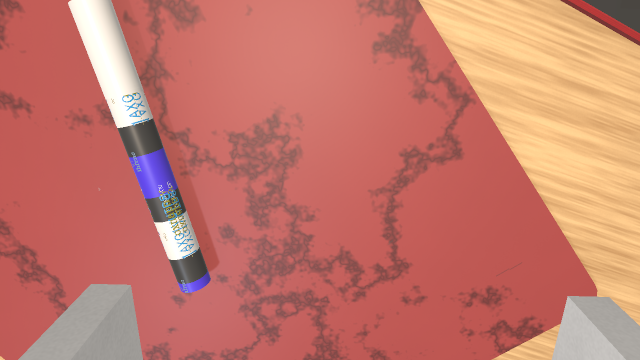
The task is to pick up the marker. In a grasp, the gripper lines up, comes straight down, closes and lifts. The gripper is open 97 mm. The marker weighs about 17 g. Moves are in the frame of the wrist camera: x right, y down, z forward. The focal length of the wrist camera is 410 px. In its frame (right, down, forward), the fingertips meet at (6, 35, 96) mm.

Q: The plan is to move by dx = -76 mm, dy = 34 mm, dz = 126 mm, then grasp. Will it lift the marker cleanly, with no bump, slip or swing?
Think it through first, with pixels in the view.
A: Open fingertips: (101, 305) and (279, 310)
Their height above the table: 7 mm
Way in: clear.
Between the pads: nothing. They close 3 mm to the side of it.
Answer: No

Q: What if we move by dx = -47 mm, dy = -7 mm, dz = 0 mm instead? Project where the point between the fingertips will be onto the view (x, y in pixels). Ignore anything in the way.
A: (145, 300)
